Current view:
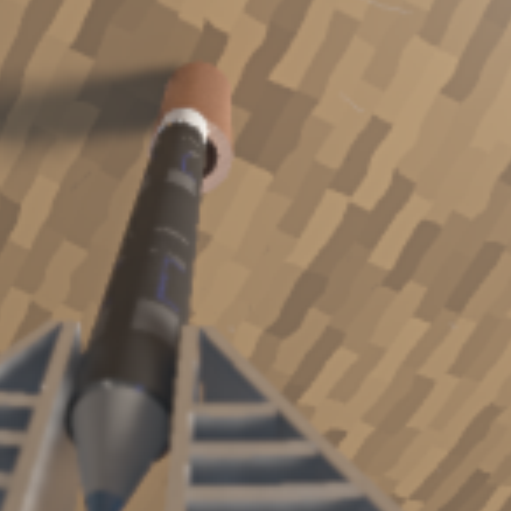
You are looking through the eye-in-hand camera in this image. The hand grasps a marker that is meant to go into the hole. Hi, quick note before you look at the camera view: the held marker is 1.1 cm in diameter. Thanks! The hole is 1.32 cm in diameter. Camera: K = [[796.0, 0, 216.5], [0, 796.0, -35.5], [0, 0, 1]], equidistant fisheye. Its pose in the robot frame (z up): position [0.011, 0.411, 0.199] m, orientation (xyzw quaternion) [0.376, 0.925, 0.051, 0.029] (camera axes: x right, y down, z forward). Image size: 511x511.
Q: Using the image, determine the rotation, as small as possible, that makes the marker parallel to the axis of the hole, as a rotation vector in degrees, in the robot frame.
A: [-3, 3, 0]
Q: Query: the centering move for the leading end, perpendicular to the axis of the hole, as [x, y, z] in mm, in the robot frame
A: [3.8, 5.8, 0.0]
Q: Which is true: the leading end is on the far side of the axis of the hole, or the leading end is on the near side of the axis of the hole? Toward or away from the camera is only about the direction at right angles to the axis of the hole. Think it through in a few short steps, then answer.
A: Leading end at (183, 130), hole at (190, 156)
Gap along the axis ≈ 0.5 mm
Pushed straight in, it lands at (184, 129)
Its miss has a component of 26.0 px to the near side
Scale that way ≈ 3.97 px/mm
Offset = 26.0 / 3.97 = 6.5 mm
Final answer: near side
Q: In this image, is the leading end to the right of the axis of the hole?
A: no
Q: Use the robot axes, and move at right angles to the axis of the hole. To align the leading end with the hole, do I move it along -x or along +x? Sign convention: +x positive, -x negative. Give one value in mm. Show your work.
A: Move right ≈ 2.4 mm, along [-0.60, 0.80, 0.00]
Move to the far side ≈ 6.6 mm, along [0.80, 0.60, 0.00]
x: 2.4 × -0.6 + 6.6 × 0.8 = 3.8 mm
Final answer: 3.8
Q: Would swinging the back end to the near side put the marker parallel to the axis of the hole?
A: no
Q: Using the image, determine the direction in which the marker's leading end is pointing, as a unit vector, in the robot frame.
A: [0.05, 0.05, -1.00]
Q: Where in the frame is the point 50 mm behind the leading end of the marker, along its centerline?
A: (168, 201)
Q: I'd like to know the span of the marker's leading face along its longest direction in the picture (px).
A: 39 px
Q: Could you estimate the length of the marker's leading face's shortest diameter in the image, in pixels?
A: 37 px
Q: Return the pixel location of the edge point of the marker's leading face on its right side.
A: (202, 133)
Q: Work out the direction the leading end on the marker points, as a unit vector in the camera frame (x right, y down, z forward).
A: [0.01, -0.05, 1.00]
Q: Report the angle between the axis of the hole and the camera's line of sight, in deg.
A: 21°
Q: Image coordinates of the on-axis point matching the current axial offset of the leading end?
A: (189, 157)
